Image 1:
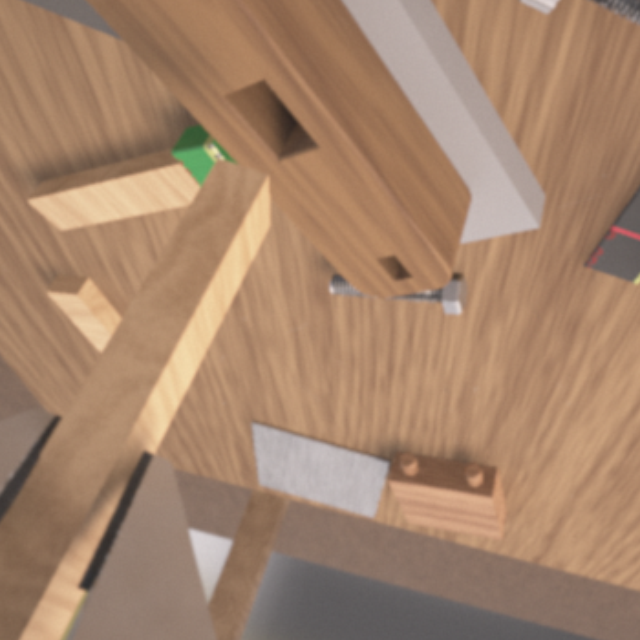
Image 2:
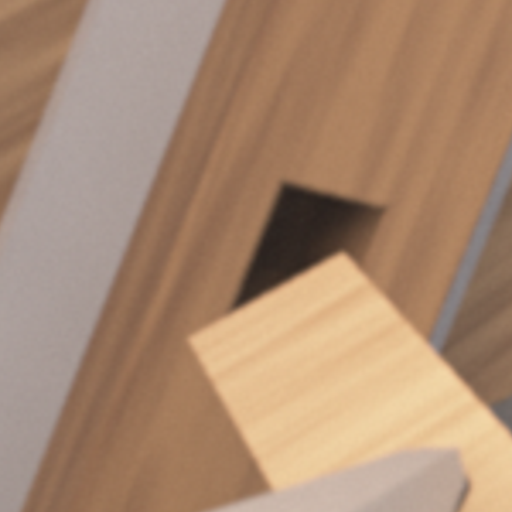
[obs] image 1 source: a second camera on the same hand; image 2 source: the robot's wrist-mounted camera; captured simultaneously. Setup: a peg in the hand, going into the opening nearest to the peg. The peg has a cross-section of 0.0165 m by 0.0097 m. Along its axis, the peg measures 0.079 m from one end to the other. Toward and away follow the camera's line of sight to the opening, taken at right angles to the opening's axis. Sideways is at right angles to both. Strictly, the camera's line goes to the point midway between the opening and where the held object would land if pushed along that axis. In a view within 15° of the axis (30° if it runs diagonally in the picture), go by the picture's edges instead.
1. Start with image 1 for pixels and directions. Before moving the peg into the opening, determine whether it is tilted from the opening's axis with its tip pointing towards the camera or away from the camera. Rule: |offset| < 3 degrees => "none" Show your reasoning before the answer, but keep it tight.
Tip at (245, 193)
50 mm back along its center line: (112, 435)
If it were straight, that would be at (117, 430)
The difference has a component of 7.3 px away from the camera
At about 2.03 px/mm, that's 7.3 / 2.03 = 3.6 mm
Its rear end leans asin(3.6 / 50) = 4° that way, so its tip points towards the camera
=> Towards
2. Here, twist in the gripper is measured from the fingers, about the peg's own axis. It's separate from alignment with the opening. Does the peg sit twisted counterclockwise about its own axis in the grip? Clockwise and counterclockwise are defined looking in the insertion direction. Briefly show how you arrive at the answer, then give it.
Across its tip, its midline runs from (221, 185) to (269, 201)
Square in the fingers, that would run from (221, 181) to (268, 205)
So it's rolled about 17° counterclockwise
=> Yes
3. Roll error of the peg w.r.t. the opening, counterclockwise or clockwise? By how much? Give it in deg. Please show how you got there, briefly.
Across its tip, its midline runs from (221, 185) to (269, 201)
Matched to the opening, that would run from (228, 197) to (262, 189)
So it's rolled about 42° clockwise
=> Clockwise, 42 degrees
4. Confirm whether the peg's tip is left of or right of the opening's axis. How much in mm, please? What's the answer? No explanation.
Right, 2.3 mm
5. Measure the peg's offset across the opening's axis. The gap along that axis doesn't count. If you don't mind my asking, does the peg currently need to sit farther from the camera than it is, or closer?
farther
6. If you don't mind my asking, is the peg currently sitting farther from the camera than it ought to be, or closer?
closer
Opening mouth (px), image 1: (270, 122)
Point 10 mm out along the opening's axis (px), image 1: (253, 153)
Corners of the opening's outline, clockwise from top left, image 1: (222, 97), (263, 80), (317, 146), (277, 159)
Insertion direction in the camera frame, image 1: [0.23, -0.76, 0.61]
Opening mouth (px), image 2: (308, 267)
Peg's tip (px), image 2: (292, 329)
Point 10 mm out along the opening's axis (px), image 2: (323, 294)
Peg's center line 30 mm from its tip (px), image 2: (375, 441)
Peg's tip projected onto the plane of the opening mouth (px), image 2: (259, 259)
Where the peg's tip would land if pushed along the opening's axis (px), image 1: (287, 114)
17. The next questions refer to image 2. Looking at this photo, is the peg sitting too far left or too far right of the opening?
It's sitting too far left.
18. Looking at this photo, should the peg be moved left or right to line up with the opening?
It should be moved right.
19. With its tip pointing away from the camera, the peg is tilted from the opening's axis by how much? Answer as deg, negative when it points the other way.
-1
